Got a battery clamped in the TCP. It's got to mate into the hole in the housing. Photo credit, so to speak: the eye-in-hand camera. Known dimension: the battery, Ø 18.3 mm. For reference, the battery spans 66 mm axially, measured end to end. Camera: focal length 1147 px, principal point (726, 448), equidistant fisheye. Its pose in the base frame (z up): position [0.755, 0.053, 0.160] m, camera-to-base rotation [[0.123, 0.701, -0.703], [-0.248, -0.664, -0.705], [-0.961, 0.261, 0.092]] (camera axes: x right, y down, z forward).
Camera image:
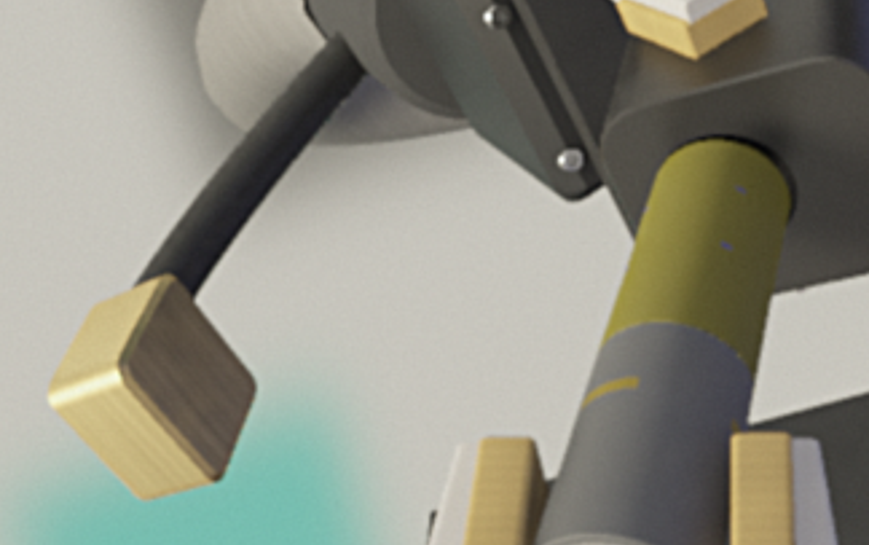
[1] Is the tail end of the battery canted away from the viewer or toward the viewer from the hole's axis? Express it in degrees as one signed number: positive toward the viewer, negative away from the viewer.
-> -1
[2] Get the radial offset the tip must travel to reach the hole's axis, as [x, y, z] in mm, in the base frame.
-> [-0.2, -4.5, 1.1]
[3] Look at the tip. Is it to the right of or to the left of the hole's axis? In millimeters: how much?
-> left, 0.5 mm
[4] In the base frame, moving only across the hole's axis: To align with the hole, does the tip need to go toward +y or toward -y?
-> -y
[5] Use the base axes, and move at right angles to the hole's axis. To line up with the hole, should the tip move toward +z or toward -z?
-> +z
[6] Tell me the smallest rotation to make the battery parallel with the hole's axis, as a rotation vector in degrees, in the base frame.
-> [0, 5, -1]
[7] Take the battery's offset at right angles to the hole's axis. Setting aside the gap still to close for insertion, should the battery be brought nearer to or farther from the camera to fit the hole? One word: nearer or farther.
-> farther
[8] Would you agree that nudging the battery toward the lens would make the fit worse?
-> Yes
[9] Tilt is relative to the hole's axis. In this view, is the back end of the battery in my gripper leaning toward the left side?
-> Yes
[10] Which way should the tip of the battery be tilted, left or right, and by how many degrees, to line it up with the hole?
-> Left, 5 degrees
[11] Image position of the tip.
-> (722, 196)
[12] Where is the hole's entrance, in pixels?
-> (726, 194)
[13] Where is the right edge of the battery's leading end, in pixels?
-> (789, 207)
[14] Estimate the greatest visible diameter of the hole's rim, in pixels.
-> 143 px
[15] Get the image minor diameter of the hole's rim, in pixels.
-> 116 px
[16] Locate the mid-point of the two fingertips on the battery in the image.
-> (639, 472)
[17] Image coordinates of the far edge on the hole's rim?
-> (719, 250)
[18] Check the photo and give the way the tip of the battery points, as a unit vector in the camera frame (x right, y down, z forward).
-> [0.15, -0.74, 0.66]
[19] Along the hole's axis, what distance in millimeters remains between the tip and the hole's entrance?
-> 7.1 mm
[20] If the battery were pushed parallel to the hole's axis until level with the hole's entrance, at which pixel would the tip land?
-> (725, 167)
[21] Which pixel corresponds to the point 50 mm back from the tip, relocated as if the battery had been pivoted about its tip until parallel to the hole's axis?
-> (691, 478)
